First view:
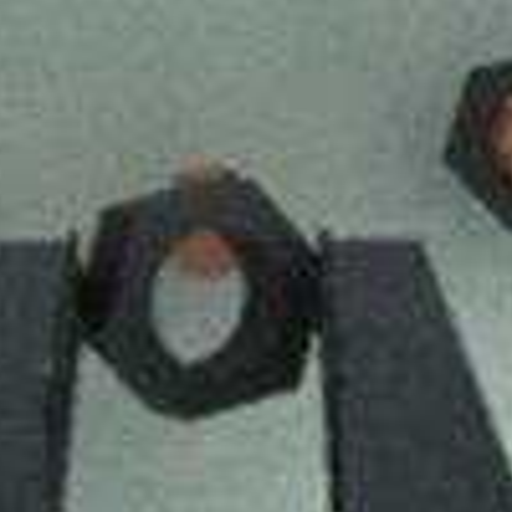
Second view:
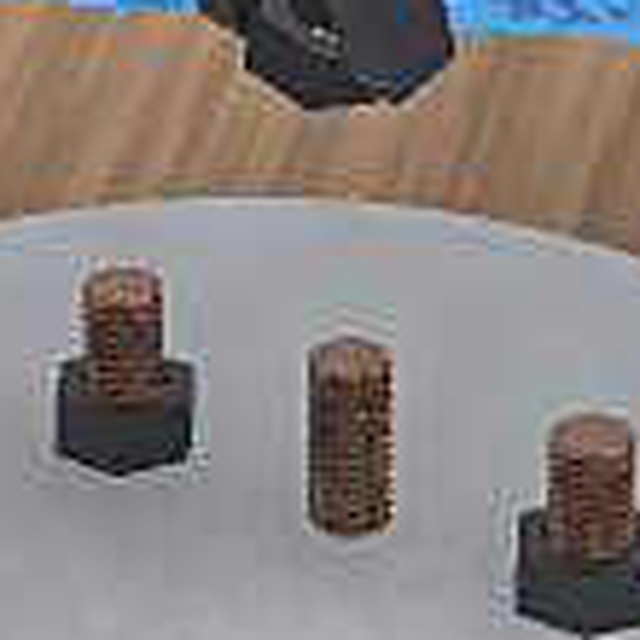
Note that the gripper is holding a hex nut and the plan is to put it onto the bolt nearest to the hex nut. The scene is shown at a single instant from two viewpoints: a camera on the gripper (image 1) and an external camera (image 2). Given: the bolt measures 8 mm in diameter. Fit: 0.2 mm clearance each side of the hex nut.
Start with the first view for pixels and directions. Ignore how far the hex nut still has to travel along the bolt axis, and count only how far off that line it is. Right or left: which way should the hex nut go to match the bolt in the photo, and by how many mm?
Right, 1.6 mm

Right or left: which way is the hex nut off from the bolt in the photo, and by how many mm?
Left, 1.6 mm

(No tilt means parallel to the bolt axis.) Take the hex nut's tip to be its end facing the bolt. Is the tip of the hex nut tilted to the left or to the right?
The tip is tilted to the left.

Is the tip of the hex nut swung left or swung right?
It's swung left.

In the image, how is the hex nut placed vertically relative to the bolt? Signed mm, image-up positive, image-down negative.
-2.9 mm

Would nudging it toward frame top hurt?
No
